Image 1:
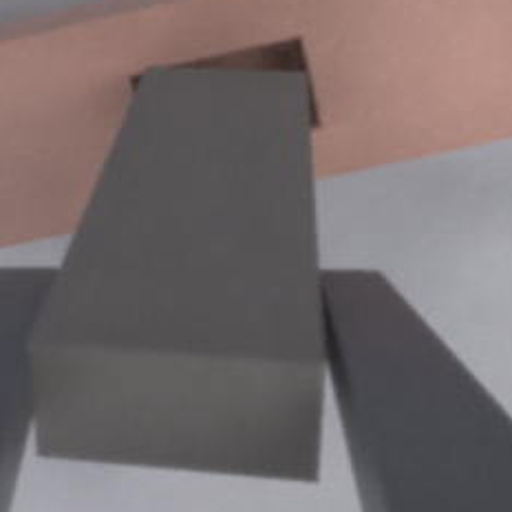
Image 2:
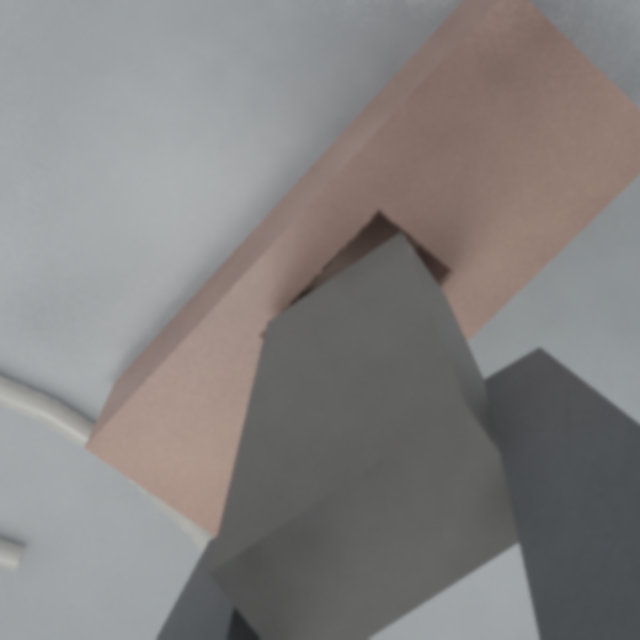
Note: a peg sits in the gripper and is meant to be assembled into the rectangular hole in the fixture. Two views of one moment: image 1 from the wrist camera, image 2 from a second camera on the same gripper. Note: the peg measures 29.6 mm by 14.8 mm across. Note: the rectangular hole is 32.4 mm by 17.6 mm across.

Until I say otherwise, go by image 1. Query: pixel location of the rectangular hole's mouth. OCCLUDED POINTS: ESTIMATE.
[226, 101]
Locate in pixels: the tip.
[225, 105]
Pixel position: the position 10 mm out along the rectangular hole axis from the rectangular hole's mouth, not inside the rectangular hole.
[227, 117]
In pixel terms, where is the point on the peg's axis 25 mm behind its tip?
[214, 168]
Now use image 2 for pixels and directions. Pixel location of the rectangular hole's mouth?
[355, 304]
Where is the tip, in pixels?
[356, 309]
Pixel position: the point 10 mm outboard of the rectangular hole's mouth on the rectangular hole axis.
[356, 329]
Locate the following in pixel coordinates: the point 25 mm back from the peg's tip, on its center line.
[361, 357]
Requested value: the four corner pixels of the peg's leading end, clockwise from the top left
[267, 322], [401, 231], [446, 296], [313, 384]
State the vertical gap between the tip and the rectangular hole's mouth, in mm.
2.4
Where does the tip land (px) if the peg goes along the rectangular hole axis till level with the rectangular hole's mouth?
[356, 303]
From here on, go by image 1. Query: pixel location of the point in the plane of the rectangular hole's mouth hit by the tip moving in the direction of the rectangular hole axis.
[224, 102]
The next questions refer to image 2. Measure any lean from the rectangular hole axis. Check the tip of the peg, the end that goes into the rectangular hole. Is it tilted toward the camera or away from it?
Away from it
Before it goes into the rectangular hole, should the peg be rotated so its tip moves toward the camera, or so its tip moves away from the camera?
It should be rotated so its tip moves toward the camera.
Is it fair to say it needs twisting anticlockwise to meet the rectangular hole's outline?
Yes
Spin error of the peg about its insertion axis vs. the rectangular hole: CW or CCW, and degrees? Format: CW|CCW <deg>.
CW 14
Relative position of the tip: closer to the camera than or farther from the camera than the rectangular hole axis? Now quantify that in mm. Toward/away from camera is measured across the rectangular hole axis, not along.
0.2 mm closer
